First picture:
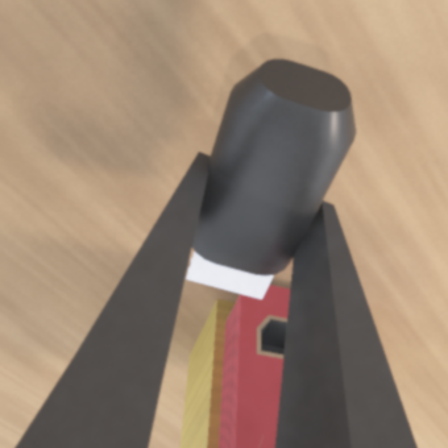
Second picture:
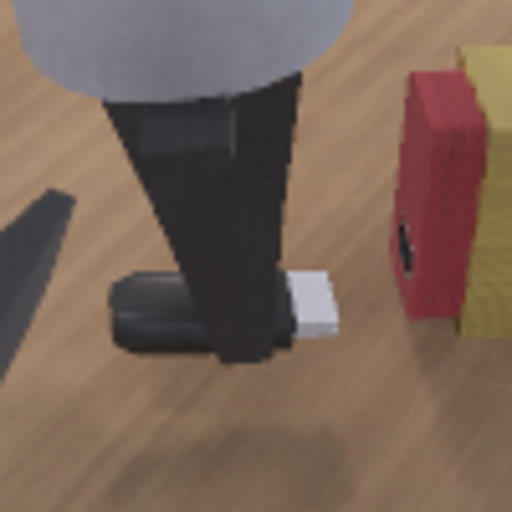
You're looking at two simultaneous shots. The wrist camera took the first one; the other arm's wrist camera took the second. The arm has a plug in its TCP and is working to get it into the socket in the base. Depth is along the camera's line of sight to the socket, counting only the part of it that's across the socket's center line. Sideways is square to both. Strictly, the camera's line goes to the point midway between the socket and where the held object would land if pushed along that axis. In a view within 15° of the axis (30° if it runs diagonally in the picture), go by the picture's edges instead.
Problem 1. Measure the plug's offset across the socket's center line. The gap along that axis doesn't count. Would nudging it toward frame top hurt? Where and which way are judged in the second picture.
No
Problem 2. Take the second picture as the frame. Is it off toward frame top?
No
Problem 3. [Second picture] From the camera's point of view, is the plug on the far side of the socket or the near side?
The near side
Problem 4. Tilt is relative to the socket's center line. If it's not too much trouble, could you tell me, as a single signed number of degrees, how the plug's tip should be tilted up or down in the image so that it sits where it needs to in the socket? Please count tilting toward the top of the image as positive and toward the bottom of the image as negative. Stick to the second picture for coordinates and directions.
+1.8°
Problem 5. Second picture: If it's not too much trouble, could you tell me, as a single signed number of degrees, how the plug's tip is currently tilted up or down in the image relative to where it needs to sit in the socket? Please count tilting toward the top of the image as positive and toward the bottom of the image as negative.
-1.8°
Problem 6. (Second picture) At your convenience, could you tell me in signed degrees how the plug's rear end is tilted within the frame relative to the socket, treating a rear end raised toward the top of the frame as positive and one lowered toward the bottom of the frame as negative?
+1.8°
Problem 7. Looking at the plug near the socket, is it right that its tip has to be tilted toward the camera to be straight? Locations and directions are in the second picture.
Yes
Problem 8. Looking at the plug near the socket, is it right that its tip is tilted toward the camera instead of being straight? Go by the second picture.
No
